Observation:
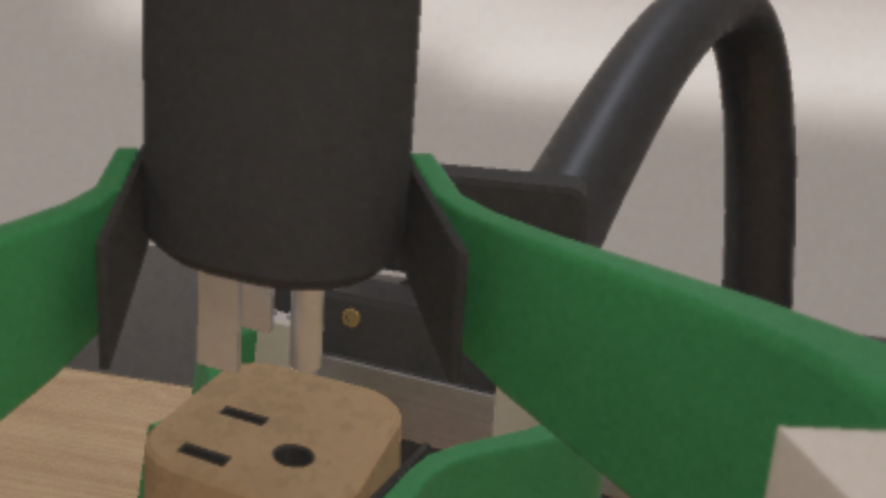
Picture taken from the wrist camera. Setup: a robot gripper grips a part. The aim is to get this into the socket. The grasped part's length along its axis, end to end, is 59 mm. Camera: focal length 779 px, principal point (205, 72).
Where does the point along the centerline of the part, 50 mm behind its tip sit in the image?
(277, 26)
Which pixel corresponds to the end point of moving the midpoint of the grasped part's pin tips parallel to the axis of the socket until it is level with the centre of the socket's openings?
(265, 428)
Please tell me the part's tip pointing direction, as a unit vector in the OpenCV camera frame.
[-0.01, 0.98, 0.20]
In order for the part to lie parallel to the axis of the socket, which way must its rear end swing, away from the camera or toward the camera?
away
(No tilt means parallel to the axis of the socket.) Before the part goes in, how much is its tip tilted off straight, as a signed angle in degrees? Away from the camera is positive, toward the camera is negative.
+7°
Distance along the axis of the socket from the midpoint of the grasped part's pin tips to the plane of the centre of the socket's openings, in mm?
11.3 mm
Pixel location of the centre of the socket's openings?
(256, 443)
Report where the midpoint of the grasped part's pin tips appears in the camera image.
(267, 355)
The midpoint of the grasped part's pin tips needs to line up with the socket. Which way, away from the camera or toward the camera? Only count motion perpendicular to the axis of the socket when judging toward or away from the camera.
toward
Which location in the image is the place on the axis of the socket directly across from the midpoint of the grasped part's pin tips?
(258, 368)
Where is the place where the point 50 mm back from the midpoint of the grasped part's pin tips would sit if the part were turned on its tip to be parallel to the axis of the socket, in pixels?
(277, 23)
